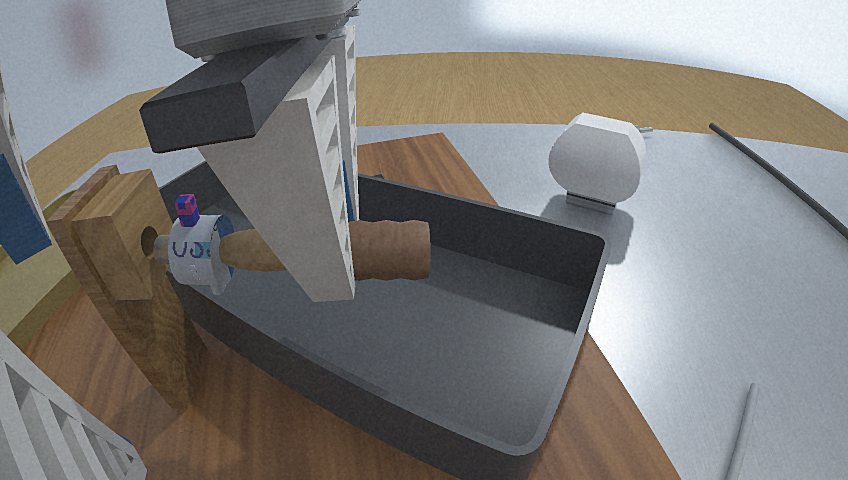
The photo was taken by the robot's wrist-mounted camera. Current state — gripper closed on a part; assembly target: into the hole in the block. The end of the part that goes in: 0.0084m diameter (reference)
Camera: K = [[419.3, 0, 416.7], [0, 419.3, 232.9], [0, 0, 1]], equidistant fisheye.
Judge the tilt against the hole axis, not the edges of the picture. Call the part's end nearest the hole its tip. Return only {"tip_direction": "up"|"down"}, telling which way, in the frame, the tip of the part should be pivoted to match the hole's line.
{"tip_direction": "down"}

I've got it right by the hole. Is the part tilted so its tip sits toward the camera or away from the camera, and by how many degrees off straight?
Tip toward the camera, 4°

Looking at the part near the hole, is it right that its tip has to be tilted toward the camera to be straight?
No

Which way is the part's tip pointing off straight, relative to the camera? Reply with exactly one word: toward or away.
toward

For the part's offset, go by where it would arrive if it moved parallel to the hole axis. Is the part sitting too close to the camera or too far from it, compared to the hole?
Too far

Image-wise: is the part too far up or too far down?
Too far down

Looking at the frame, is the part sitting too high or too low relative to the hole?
Too low

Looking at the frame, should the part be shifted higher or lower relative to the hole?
Higher
